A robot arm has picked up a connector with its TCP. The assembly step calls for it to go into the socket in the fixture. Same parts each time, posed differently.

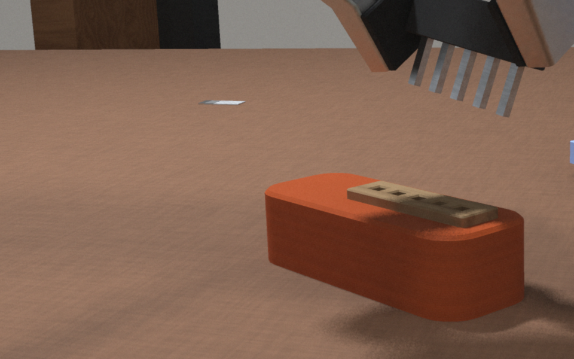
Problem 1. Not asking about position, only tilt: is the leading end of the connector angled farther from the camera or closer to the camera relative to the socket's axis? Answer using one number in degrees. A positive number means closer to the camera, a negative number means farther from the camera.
+5
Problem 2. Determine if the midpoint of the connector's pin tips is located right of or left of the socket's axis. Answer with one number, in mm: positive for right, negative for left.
+10.3
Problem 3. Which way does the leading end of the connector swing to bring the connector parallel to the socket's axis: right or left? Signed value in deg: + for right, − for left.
+18
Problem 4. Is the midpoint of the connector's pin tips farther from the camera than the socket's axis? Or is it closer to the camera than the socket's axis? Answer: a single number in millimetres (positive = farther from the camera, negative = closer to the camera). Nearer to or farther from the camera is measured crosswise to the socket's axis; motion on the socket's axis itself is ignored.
-9.1
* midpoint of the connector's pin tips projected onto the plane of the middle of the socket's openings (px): [457, 205]

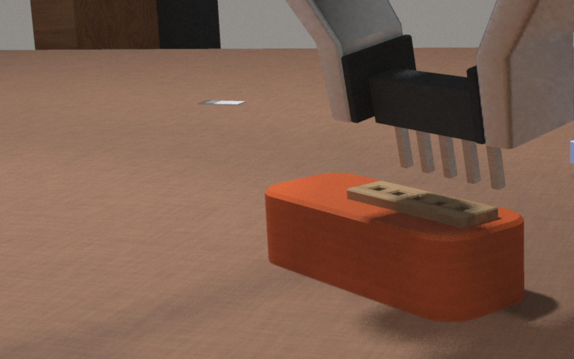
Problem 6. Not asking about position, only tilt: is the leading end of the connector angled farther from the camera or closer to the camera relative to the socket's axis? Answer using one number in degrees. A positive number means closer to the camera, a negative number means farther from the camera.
-8
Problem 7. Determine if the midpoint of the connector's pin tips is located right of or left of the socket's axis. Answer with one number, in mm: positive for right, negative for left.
+8.4
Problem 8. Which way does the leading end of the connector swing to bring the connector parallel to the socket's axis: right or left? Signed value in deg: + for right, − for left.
-7
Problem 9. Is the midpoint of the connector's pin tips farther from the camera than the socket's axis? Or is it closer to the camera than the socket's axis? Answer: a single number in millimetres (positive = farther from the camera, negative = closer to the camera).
-16.0
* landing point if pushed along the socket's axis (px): [451, 212]

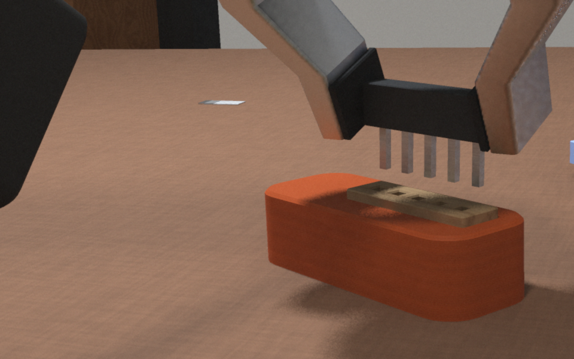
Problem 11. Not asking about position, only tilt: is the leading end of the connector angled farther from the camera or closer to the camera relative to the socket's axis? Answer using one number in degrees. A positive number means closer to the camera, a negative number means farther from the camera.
-1
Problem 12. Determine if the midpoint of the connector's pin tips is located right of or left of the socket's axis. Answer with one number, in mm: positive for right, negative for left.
+3.2
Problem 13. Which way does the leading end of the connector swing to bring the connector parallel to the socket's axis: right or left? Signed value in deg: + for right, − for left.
+2
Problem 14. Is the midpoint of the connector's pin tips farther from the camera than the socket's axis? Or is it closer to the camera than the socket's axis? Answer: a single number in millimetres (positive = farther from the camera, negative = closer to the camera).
+14.7
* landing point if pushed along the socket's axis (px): [430, 184]

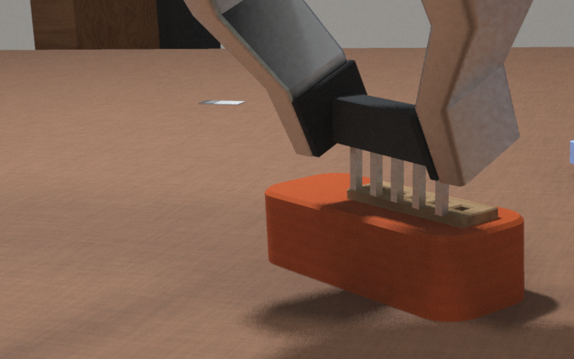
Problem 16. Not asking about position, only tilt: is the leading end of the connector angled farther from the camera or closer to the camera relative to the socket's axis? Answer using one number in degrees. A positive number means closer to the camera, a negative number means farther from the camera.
-2
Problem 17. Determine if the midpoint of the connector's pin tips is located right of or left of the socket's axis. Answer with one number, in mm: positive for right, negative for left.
-5.8
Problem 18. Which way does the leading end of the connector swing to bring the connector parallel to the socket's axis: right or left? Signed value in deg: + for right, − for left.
+2
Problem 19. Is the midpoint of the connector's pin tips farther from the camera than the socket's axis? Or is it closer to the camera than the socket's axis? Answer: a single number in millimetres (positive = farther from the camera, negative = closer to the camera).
-7.6
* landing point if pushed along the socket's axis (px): [397, 204]

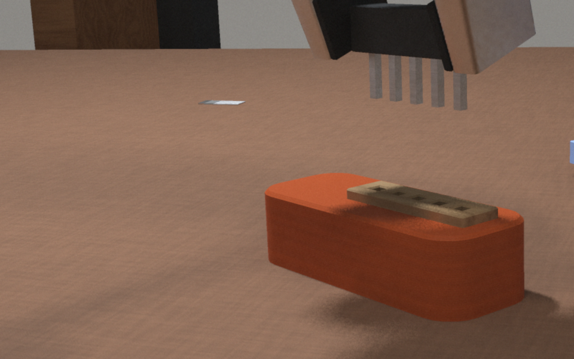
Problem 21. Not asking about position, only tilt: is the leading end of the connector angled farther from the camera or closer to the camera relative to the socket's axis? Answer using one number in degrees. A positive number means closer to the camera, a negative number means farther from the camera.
0
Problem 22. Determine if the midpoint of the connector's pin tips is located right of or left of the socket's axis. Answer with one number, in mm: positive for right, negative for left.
0.0
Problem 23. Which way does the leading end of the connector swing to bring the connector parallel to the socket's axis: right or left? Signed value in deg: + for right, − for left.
0
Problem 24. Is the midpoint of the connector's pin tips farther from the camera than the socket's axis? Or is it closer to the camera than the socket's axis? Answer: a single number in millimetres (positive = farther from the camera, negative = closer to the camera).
0.0
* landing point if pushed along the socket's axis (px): [418, 197]

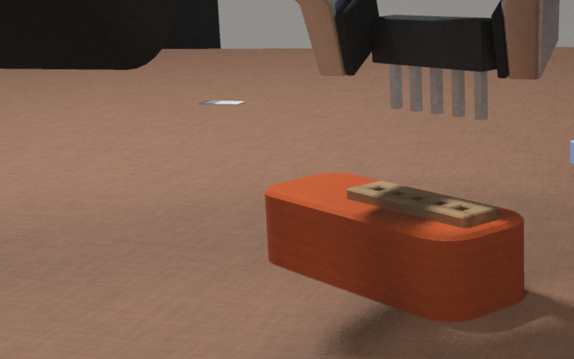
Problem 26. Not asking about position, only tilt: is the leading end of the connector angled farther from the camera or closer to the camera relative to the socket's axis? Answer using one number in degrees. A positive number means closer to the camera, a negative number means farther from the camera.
0
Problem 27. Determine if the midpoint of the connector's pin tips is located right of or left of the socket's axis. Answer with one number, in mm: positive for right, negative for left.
+5.4
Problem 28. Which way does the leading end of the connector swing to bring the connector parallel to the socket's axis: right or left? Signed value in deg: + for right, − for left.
0
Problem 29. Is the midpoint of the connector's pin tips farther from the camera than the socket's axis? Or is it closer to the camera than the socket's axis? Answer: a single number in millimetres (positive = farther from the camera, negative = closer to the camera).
+4.9
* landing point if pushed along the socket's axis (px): [438, 192]

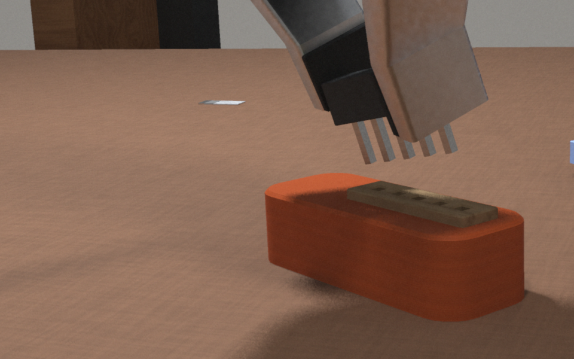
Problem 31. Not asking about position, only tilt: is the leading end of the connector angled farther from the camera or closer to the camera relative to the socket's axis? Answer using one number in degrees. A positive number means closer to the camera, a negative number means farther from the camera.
+2
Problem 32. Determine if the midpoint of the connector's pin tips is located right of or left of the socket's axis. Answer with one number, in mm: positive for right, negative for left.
-2.2
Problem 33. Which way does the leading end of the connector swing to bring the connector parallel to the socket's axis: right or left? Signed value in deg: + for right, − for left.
-16
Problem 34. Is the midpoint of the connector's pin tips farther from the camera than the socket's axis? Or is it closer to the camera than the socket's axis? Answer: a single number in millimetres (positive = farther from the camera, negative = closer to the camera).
+2.2
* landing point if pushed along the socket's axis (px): [410, 195]

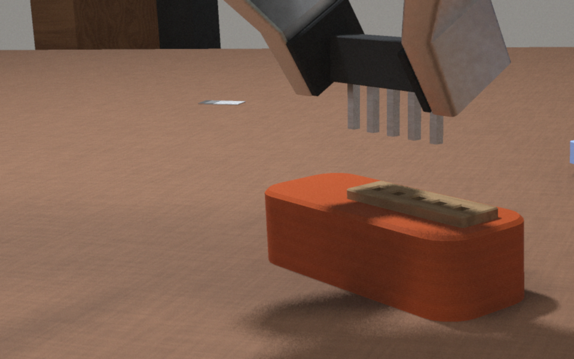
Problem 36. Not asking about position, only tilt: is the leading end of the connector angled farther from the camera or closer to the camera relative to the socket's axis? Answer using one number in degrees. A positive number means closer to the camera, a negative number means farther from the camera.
+1
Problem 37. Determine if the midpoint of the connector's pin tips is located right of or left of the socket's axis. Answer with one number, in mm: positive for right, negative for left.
-6.3
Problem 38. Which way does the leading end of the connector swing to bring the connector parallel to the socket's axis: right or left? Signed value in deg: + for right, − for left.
+2
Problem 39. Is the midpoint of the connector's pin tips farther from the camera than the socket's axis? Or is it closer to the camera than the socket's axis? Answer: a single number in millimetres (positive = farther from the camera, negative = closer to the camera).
-3.6
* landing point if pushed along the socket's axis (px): [395, 201]
